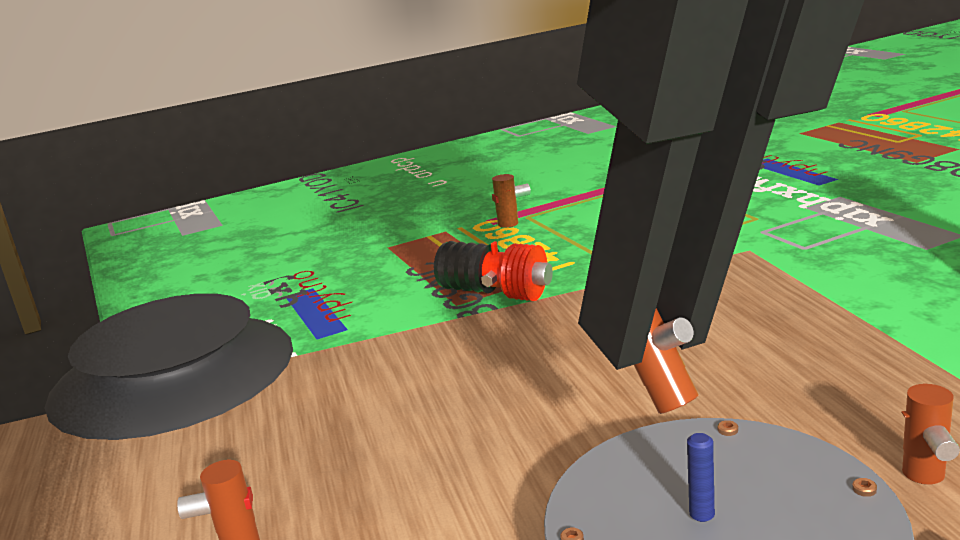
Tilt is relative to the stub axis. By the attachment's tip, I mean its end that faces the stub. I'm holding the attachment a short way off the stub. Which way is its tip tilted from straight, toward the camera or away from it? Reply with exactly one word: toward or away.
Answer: toward
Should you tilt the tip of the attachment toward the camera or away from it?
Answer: away
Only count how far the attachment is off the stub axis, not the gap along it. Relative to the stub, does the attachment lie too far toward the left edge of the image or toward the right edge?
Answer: It lies too far toward the left edge.
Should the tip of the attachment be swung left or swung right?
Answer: It should be swung left.
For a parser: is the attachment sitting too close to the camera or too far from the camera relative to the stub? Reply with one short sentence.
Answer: It is too far from the camera.
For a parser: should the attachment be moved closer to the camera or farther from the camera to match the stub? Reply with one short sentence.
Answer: It should be moved closer to the camera.
